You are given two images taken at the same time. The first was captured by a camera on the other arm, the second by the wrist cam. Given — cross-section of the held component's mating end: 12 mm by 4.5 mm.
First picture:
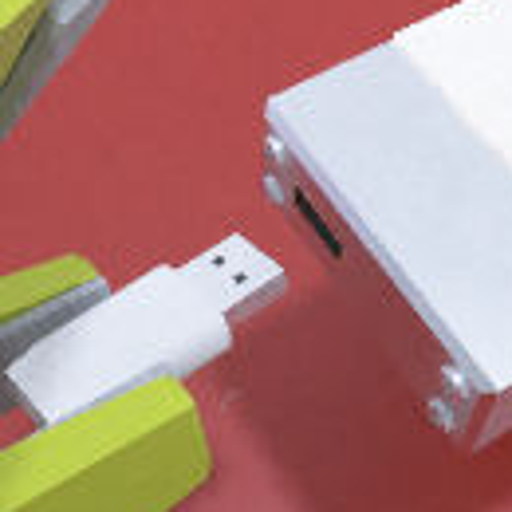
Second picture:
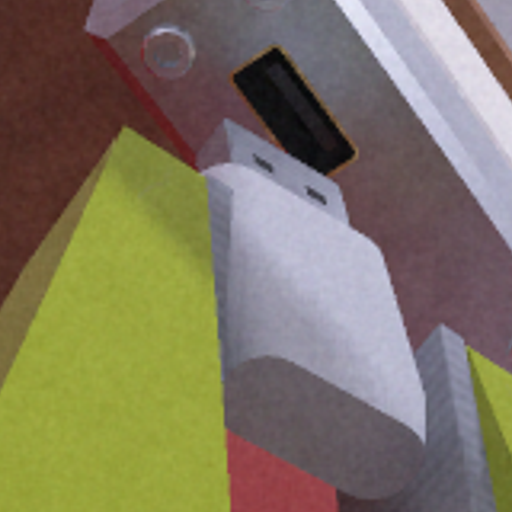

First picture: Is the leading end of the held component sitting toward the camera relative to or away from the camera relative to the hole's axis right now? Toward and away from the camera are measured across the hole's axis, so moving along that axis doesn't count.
away
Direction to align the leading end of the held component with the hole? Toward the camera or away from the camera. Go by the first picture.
toward
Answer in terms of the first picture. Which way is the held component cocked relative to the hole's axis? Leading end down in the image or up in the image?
up
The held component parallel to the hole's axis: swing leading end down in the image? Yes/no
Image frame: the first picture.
yes
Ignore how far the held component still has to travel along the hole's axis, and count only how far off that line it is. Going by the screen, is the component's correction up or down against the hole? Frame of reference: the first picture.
The correction is up on the screen.
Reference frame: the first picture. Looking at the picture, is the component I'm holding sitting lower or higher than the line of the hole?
lower
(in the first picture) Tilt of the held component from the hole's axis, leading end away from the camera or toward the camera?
away
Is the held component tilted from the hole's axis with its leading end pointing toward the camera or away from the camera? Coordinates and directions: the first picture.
away
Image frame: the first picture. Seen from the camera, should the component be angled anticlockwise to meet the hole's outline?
No
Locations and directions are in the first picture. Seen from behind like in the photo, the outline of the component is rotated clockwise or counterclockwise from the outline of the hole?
counterclockwise
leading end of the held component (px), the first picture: x=262, y=260
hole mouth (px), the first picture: x=317, y=223
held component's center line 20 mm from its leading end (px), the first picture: x=150, y=333
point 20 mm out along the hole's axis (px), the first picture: x=201, y=285
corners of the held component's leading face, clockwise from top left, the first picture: x=236, y=231, x=285, y=268, x=289, y=291, x=241, y=253
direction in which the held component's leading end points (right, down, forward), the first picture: [0.76, -0.45, 0.46]
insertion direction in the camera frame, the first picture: [0.83, -0.41, 0.38]
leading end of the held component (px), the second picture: x=268, y=170
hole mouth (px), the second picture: x=294, y=116
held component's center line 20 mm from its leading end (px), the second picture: x=292, y=287
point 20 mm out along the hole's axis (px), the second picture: x=297, y=203
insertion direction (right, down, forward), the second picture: [0.09, -0.43, 0.90]
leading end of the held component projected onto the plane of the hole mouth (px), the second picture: x=268, y=130
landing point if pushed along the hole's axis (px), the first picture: x=316, y=232
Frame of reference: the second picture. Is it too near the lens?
No
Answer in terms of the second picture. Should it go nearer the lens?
Yes
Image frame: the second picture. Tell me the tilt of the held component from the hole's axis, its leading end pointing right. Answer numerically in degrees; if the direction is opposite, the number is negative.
-5
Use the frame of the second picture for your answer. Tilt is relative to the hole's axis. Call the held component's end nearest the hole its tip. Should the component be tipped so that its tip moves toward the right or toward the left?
Its tip should move toward the right.
